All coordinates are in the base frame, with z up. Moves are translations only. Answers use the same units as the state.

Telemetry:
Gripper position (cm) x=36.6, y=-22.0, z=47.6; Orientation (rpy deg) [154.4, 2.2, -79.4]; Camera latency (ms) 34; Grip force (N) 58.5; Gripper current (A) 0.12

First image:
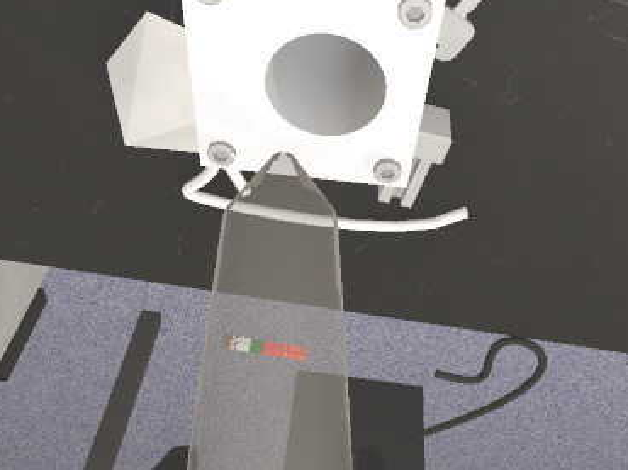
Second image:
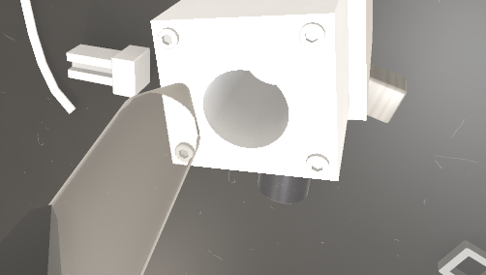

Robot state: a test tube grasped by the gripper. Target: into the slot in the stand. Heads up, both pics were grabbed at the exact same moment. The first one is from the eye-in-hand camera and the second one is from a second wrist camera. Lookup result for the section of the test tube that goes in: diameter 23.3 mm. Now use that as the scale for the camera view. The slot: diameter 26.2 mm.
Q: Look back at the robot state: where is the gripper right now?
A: x=36.6, y=-22.0, z=47.6
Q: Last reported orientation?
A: [154.4, 2.2, -79.4]
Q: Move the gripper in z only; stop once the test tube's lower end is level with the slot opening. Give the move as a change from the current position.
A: x=0.0, y=0.0, z=-0.6
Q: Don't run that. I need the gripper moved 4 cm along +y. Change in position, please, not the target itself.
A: x=0.0, y=4.0, z=0.0
